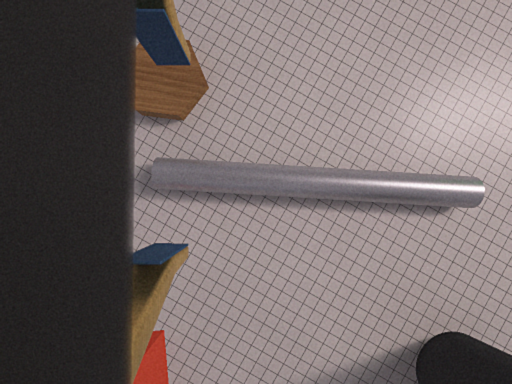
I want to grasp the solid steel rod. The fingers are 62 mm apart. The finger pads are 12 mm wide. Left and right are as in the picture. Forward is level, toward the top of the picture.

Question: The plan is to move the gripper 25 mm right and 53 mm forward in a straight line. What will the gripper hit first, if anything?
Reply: Nothing
